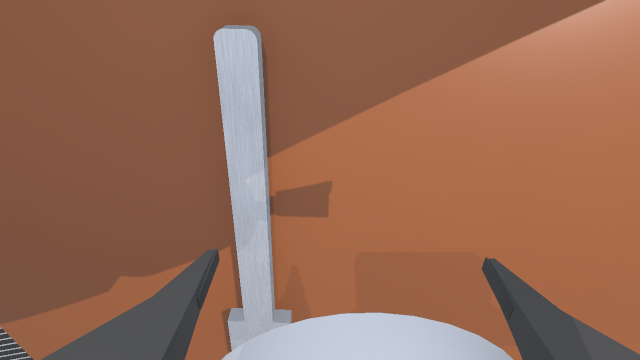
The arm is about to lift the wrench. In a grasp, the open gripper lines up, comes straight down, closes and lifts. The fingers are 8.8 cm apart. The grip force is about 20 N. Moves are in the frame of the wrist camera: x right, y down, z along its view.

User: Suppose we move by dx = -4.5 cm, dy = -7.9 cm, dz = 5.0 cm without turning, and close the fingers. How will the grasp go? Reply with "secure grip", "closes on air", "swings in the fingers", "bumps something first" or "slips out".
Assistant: swings in the fingers

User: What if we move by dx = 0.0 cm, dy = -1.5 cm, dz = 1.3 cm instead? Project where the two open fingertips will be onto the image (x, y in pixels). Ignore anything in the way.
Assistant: [228, 207] and [467, 214]

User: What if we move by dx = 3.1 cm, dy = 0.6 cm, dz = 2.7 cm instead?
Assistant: [312, 256] and [530, 264]

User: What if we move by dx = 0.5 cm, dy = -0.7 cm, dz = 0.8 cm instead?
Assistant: [239, 230] and [487, 238]

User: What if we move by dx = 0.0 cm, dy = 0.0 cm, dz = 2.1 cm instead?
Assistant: [233, 244] and [460, 251]

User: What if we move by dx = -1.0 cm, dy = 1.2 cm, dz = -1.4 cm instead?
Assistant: [172, 302] and [468, 312]

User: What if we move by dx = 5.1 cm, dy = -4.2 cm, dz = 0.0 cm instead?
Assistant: [372, 128] and [637, 136]

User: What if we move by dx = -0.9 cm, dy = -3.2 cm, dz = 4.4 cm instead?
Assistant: [225, 164] and [421, 170]

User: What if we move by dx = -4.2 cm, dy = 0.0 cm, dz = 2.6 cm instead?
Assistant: [130, 241] and [349, 249]
